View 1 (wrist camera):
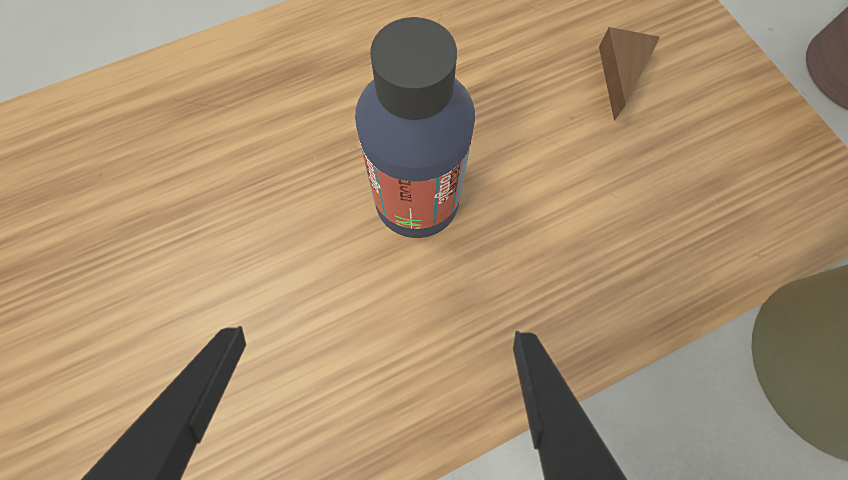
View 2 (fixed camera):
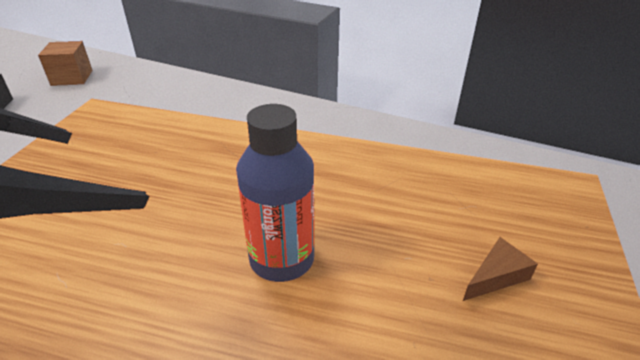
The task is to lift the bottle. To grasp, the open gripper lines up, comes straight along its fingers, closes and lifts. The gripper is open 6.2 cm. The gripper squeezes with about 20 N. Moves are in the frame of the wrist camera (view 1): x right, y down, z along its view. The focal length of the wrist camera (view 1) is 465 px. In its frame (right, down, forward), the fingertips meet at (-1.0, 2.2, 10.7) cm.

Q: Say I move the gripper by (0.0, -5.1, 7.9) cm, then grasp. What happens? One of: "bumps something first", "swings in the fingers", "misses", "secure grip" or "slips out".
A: slips out
